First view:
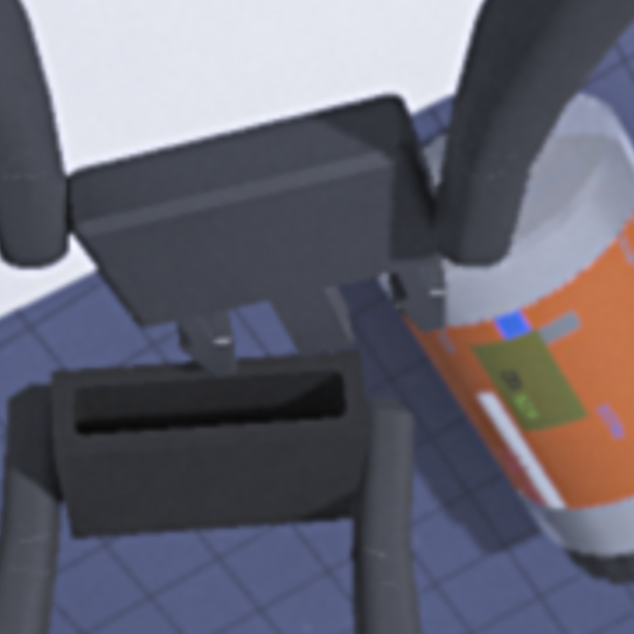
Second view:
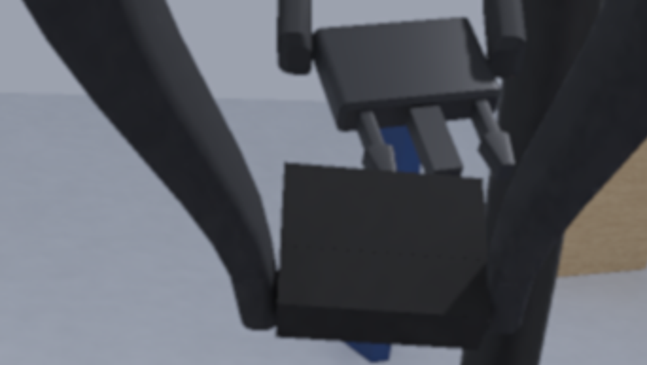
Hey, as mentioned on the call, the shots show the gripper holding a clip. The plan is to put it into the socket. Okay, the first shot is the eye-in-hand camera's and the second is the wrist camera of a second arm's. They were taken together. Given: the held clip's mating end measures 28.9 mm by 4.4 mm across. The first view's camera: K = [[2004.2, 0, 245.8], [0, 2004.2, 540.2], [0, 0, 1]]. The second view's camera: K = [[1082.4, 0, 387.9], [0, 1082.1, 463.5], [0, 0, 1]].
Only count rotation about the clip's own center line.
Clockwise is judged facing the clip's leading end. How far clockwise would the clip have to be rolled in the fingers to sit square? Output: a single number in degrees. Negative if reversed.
-6
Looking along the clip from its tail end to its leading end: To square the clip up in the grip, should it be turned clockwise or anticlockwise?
clockwise
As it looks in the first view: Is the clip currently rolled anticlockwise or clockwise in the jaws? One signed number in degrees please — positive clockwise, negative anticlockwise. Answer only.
-6
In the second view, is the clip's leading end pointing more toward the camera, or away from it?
toward
